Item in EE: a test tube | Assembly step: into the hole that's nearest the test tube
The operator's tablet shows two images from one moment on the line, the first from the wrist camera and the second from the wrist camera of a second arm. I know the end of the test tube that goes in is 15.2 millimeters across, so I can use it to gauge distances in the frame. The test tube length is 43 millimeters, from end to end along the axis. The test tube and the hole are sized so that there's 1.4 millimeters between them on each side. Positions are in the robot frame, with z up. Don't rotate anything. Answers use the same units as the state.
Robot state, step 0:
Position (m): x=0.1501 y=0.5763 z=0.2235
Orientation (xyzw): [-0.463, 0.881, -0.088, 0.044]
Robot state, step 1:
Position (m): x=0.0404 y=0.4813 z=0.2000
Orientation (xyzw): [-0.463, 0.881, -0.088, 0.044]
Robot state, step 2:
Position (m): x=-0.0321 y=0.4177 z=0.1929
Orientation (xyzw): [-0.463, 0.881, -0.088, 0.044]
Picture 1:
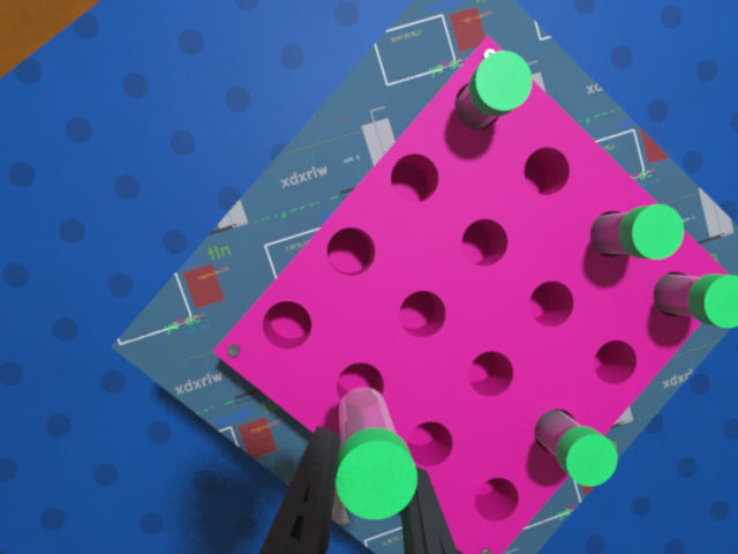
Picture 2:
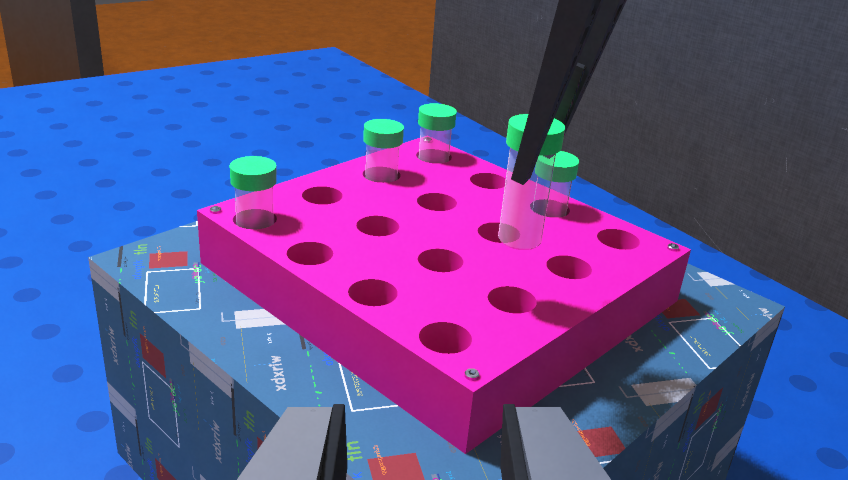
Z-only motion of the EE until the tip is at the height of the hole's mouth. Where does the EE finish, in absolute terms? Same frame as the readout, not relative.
x=-0.0321 y=0.4177 z=0.1676
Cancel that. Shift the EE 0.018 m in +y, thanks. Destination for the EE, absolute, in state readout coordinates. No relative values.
x=-0.0321 y=0.4357 z=0.1929
